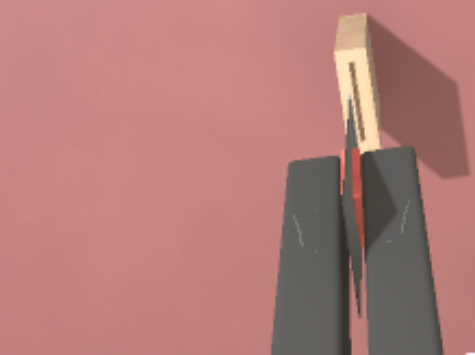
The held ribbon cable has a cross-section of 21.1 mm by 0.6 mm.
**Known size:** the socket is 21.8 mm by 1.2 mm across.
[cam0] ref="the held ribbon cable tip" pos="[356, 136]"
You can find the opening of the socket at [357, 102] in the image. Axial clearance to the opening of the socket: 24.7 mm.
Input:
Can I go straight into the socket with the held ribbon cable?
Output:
Yes. It's lined up and straight, so push it straight in.
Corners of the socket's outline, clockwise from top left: [349, 63], [354, 62], [365, 141], [361, 142]
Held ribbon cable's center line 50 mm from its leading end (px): [352, 236]
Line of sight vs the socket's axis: 19°
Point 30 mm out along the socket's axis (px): [356, 144]
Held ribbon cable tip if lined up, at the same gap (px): [356, 136]
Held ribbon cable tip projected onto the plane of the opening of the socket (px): [357, 102]
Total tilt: 0°
